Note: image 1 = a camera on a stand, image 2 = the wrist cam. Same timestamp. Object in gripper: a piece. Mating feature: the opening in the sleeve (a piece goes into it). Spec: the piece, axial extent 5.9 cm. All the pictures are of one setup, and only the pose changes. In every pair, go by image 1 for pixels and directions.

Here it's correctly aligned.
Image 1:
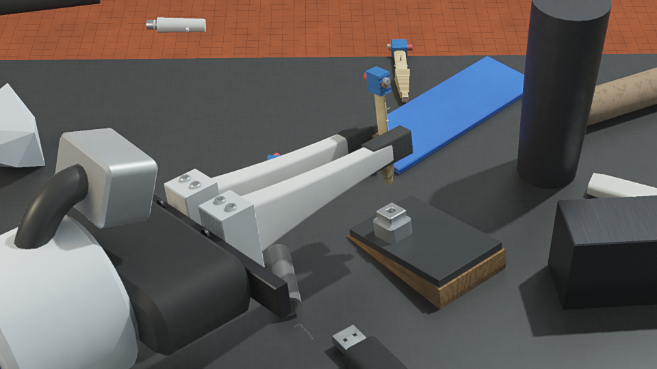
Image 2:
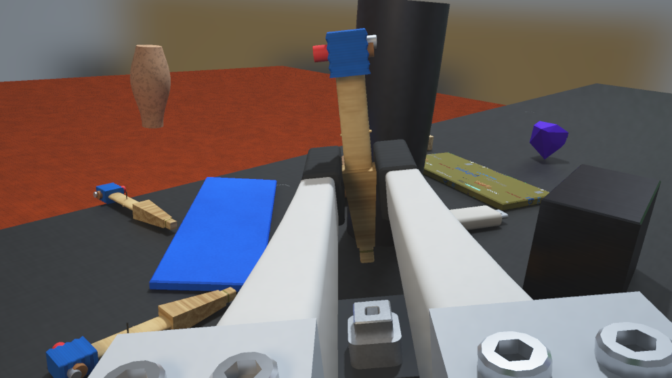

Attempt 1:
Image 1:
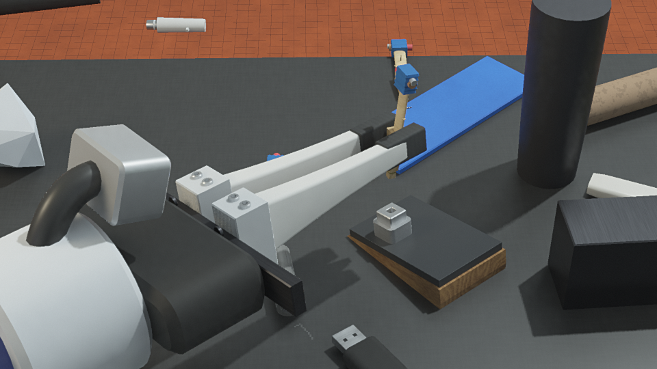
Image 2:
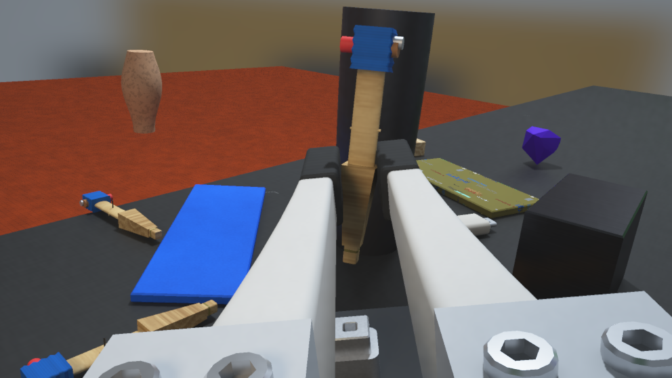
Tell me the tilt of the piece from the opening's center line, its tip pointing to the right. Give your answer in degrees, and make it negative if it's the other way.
-12
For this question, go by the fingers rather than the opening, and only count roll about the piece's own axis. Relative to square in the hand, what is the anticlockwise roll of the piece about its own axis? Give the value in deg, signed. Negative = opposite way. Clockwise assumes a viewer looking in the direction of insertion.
-14
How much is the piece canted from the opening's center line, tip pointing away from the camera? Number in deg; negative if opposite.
5
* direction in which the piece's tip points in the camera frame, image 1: [-0.10, 0.80, 0.59]

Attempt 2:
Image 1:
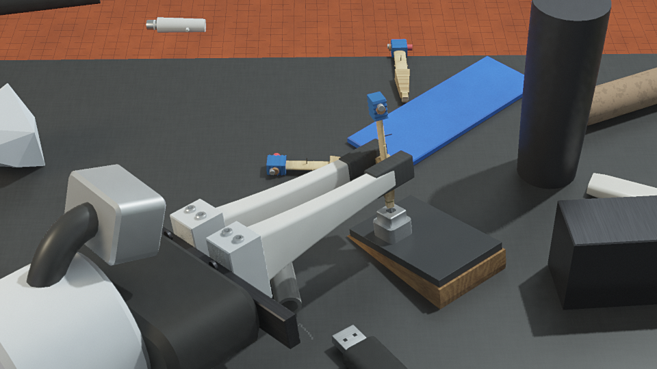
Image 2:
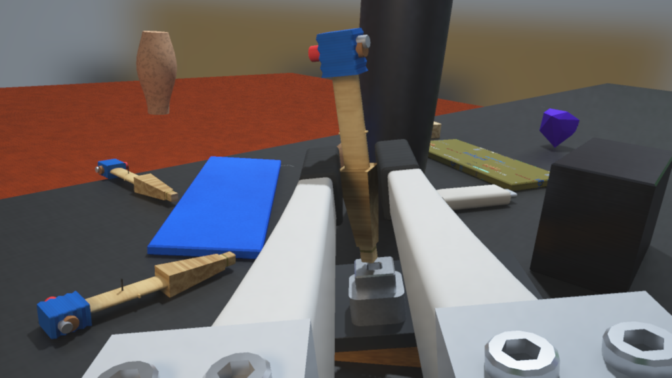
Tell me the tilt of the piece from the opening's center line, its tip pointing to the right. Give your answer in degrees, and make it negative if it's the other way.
1
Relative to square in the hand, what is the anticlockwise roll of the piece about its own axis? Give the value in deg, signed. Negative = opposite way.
-24
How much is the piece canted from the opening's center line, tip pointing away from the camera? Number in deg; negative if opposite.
-2
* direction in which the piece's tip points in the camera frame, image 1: [0.13, 0.86, 0.50]

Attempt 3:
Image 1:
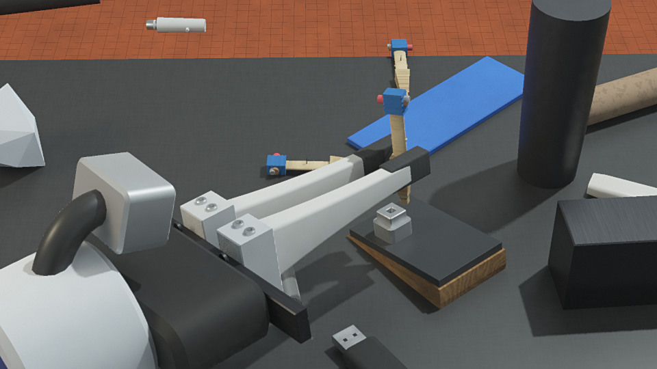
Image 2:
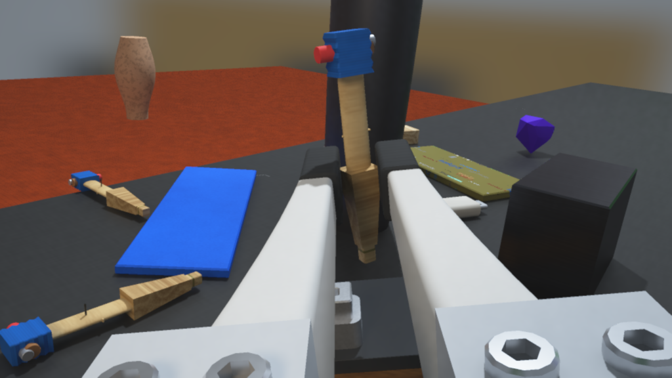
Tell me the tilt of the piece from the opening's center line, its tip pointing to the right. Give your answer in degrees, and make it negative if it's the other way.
0
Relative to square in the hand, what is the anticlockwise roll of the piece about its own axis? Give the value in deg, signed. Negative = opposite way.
28
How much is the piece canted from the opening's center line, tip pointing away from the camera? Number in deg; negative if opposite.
0
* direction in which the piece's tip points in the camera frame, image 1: [0.12, 0.85, 0.52]

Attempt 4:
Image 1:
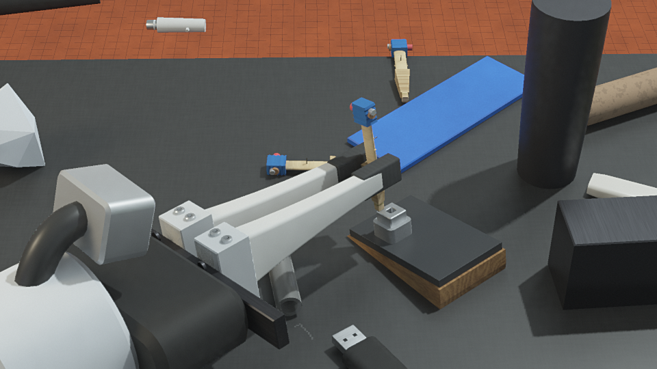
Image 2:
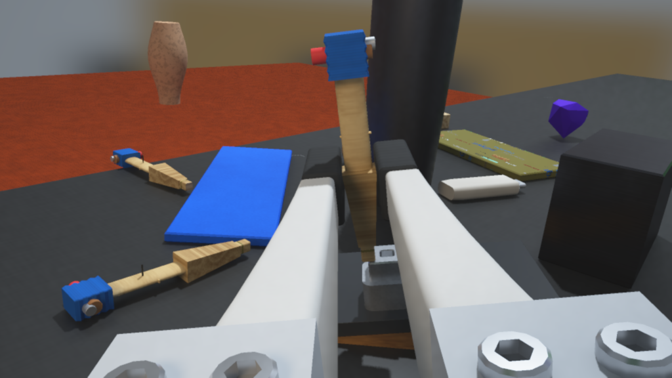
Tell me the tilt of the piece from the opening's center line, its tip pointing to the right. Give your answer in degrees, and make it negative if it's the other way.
3
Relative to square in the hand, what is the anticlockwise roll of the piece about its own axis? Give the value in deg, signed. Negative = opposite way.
0
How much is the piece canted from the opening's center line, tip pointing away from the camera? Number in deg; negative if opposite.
1
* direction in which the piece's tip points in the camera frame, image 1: [0.15, 0.83, 0.54]

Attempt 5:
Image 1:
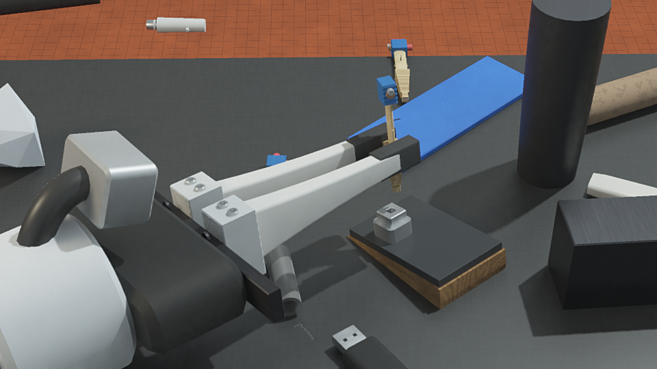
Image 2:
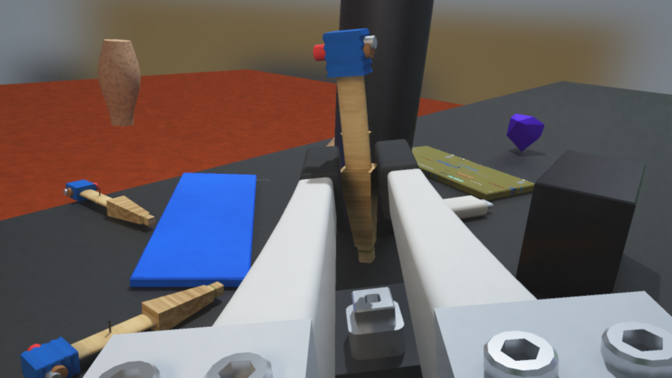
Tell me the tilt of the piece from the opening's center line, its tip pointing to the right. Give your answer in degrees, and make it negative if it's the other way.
0
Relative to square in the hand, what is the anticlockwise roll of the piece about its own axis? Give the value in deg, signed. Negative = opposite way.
-20
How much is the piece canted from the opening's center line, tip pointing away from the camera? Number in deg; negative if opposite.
0
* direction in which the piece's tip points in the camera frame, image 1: [0.11, 0.85, 0.52]
